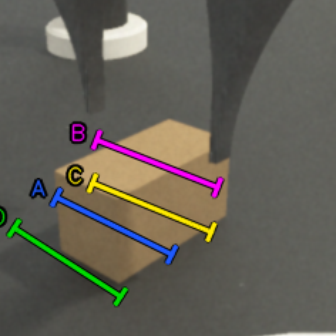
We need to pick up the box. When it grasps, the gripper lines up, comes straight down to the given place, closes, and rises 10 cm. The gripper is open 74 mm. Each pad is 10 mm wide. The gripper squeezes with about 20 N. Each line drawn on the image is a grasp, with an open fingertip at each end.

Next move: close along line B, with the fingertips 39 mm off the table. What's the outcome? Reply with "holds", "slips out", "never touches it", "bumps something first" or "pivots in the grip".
holds
